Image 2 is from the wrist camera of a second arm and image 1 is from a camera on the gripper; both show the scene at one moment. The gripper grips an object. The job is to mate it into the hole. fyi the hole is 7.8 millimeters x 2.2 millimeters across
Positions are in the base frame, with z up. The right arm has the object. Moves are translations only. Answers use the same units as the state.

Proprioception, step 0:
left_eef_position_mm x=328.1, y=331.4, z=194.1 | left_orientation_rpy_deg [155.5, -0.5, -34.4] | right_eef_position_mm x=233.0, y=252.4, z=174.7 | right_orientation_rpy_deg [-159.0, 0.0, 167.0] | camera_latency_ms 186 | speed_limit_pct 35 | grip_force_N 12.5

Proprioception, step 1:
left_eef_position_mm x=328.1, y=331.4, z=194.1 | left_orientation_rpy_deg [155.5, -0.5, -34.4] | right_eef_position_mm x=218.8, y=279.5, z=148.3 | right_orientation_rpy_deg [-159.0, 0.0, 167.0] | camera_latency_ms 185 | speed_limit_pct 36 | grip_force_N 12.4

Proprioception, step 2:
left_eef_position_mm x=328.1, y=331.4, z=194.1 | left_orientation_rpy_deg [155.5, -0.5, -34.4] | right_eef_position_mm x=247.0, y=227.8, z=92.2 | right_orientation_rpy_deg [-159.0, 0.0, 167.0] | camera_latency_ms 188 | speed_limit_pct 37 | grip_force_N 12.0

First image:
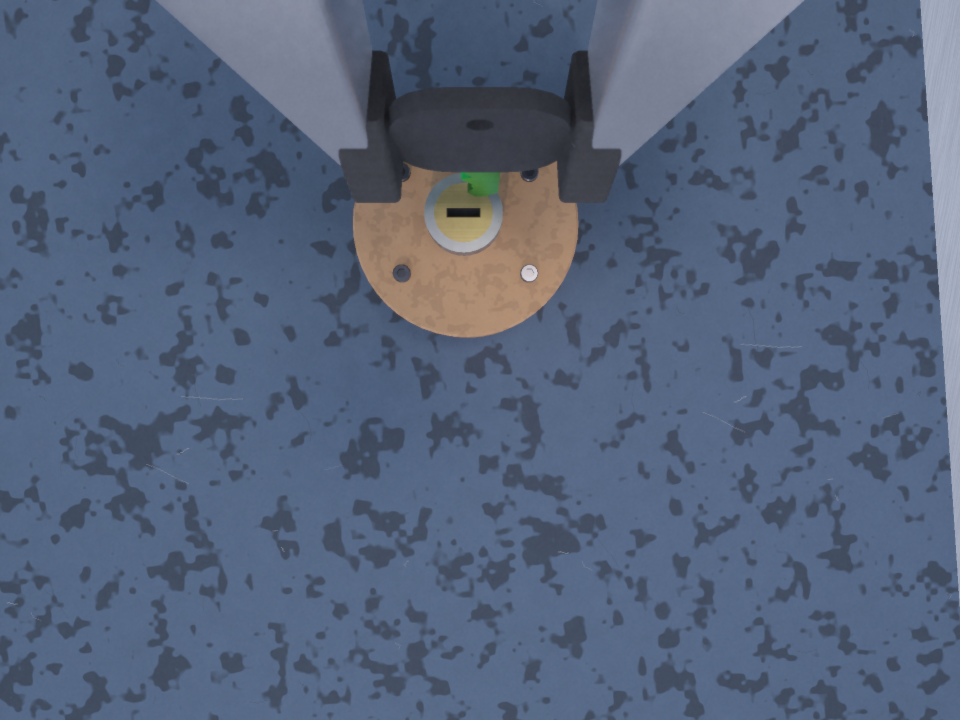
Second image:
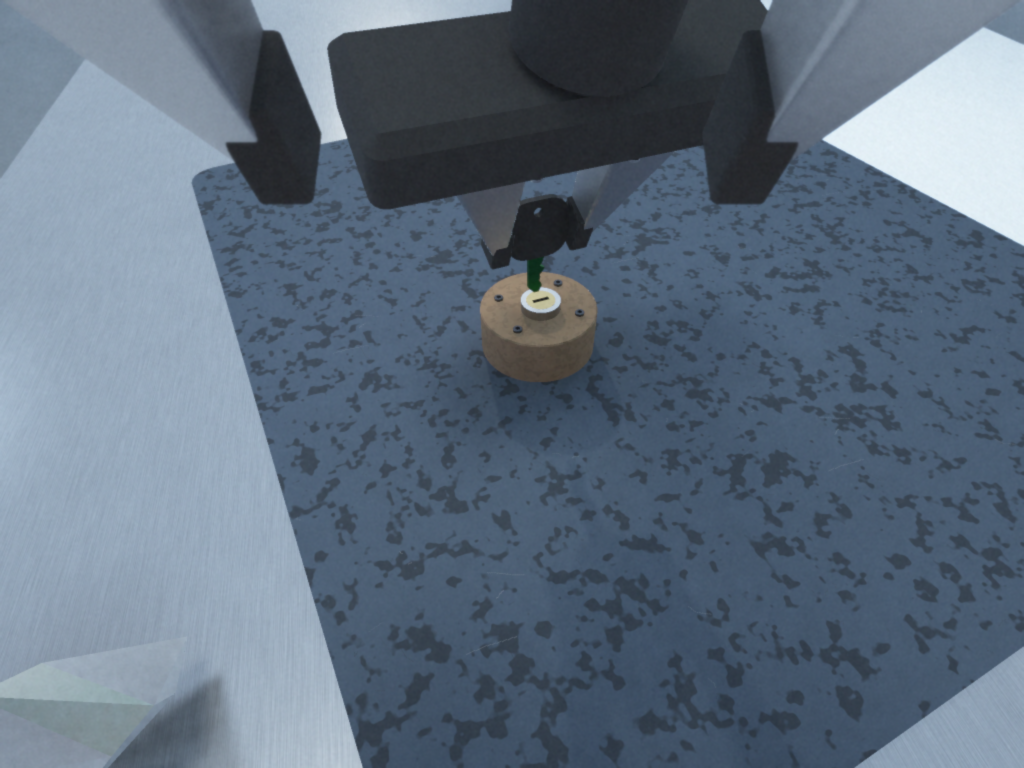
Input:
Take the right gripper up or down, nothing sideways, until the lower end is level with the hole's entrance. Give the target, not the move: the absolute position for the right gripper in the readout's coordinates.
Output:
x=247.0, y=227.8, z=84.2
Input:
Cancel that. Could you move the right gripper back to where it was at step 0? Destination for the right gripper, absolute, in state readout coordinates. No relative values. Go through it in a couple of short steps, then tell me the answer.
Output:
Now at x=247.0, y=227.8, z=92.2
Move by x=-14.0, y=24.6, z=82.5
x: 247.0 - 14.0 = 233.0
y: 227.8 + 24.6 = 252.4
z: 92.2 + 82.5 = 174.7
Final answer: x=233.0, y=252.4, z=174.7
